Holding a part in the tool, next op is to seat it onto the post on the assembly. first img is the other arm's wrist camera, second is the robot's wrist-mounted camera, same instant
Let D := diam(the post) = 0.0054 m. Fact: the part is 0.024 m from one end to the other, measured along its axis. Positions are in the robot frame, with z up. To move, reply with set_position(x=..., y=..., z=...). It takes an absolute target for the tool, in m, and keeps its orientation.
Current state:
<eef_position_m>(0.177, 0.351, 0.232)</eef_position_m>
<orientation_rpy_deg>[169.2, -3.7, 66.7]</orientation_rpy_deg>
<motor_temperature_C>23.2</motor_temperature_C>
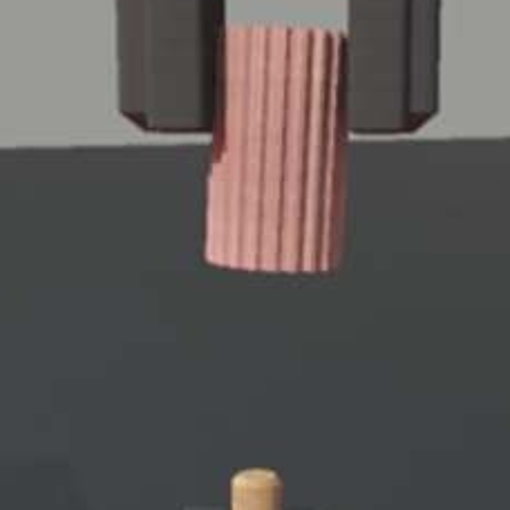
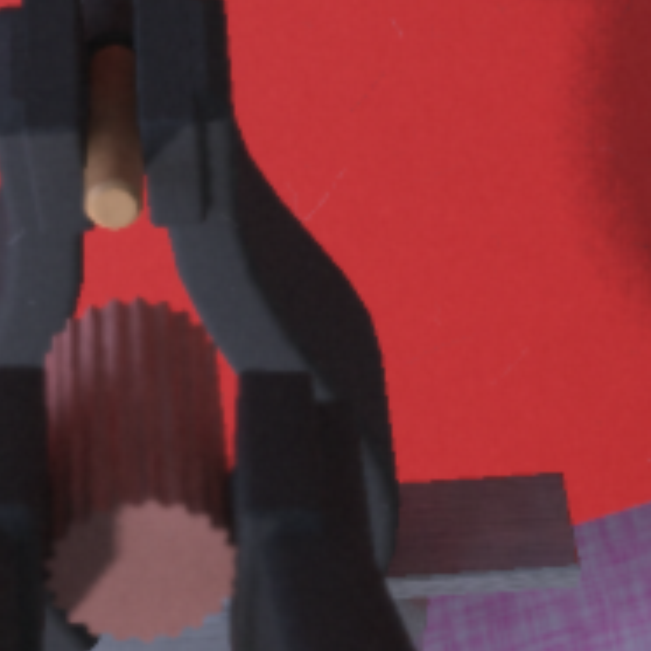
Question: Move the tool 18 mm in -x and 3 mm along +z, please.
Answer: set_position(x=0.159, y=0.351, z=0.235)
